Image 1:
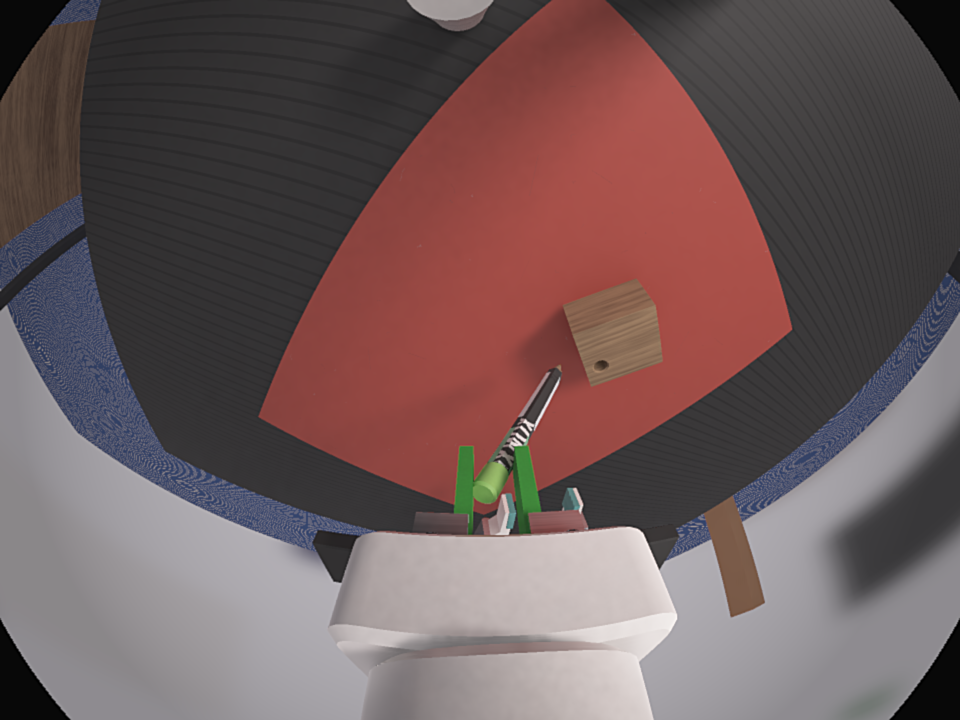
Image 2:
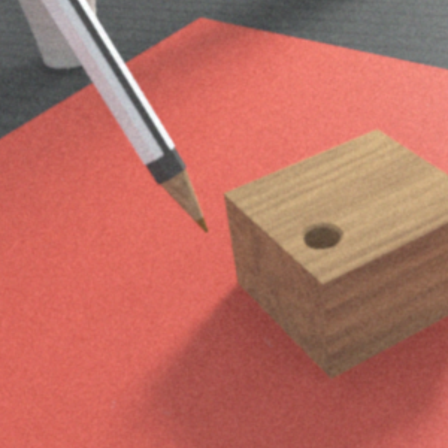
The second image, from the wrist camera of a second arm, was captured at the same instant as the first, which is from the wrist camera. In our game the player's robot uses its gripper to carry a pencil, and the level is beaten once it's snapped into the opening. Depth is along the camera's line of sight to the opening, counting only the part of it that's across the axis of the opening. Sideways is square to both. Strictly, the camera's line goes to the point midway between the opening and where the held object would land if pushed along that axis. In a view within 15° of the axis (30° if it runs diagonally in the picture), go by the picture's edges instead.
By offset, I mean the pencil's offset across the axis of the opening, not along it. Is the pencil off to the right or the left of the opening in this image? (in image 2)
The left
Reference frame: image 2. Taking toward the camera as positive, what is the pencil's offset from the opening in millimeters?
-4 mm
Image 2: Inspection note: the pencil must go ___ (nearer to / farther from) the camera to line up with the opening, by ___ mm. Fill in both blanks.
Nearer to, 4 mm
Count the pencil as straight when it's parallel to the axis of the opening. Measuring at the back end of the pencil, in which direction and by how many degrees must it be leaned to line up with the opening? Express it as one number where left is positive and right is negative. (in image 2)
-23.0°
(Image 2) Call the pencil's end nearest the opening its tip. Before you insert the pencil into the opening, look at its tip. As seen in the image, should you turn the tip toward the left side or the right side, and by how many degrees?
The left side, 23.0 degrees
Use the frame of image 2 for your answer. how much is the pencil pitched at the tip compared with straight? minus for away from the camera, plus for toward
+22.2°
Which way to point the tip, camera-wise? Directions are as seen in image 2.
Away from the camera.
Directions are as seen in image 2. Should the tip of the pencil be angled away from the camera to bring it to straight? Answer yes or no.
yes
